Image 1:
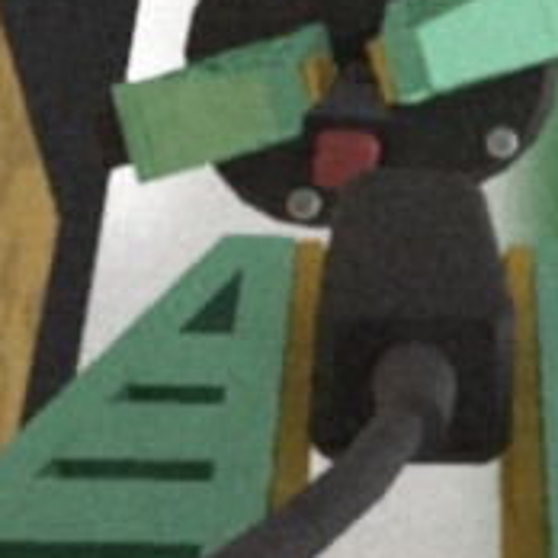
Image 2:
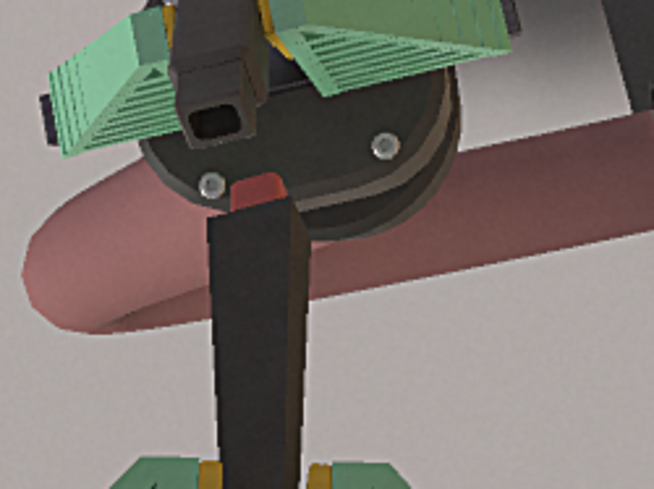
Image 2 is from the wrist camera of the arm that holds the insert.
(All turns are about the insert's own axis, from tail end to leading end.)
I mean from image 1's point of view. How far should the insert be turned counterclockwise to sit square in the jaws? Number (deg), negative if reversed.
+22.0

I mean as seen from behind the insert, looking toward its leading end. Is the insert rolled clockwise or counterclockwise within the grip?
counterclockwise
